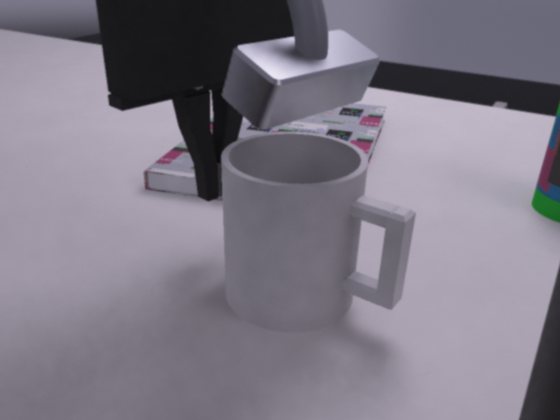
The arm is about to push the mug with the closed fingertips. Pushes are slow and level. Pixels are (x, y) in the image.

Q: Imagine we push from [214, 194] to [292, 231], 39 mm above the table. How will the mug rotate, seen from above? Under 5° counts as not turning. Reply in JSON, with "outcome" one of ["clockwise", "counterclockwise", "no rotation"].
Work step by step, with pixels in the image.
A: In the image, it goes mostly right.
The center of mass is at [300, 241]. Projected to the push's height, it's at [301, 234].
The push's line passes through the center of mass.
Pushing right, through the center of mass, slides it with almost no turn.
Answer: {"outcome": "no rotation"}
